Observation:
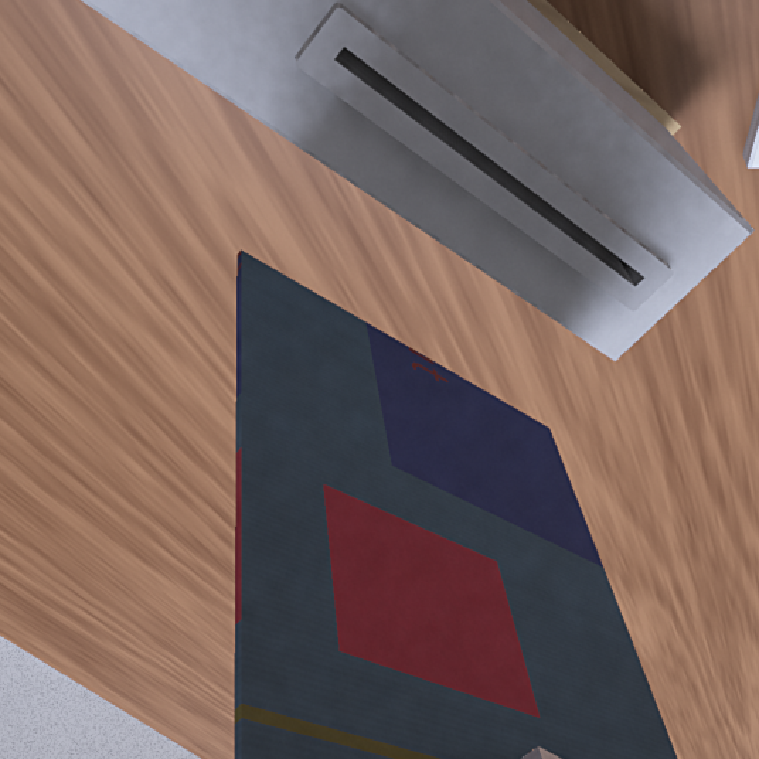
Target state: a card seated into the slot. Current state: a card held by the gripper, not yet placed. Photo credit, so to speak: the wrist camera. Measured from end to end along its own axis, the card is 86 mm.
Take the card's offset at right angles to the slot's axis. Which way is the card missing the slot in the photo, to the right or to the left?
It's missing it to the left.
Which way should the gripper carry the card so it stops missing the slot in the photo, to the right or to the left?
It should carry it to the right.
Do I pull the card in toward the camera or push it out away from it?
Pull it in toward the camera, 15 mm.
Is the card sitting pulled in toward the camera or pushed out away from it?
Pushed out away from the camera, 15 mm.
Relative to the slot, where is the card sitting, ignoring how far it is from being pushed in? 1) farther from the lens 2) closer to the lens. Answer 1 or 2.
1
